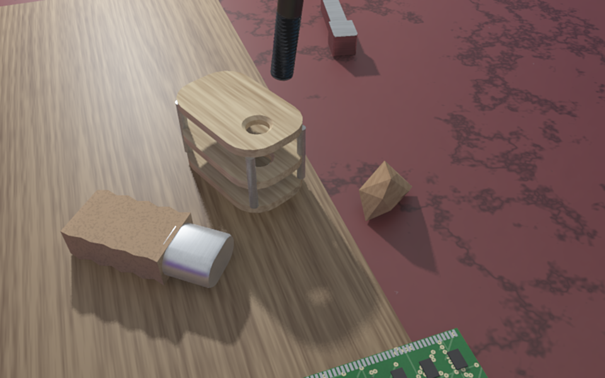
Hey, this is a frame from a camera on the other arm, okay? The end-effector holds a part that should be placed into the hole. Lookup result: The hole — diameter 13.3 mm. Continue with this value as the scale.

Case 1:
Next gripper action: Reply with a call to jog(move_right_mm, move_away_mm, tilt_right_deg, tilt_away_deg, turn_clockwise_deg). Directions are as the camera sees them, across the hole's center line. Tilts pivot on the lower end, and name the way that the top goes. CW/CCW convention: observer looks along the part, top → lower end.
jog(-13.9, -3.2, -7, 5, 0)
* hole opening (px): [257, 124]
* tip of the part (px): [281, 74]
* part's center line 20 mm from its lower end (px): [285, 40]
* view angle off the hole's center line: 52°
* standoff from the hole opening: 28.9 mm
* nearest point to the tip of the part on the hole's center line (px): [254, 78]
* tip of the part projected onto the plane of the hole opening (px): [282, 119]
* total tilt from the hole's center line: 9°
